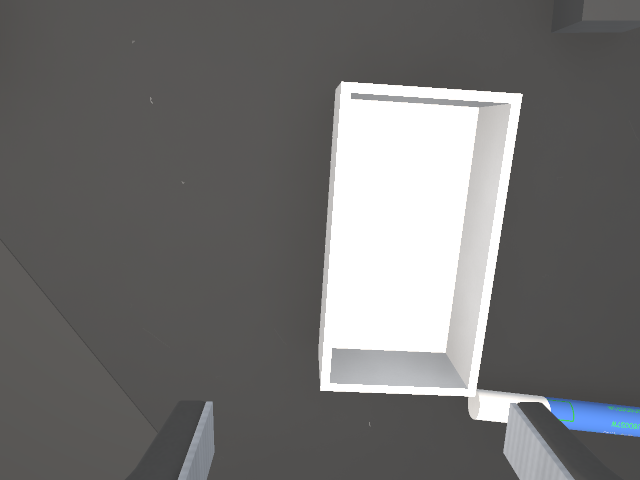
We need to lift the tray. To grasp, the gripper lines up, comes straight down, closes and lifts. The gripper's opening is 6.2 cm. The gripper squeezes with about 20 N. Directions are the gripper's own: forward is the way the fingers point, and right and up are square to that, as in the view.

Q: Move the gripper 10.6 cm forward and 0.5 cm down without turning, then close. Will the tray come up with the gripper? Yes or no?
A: No
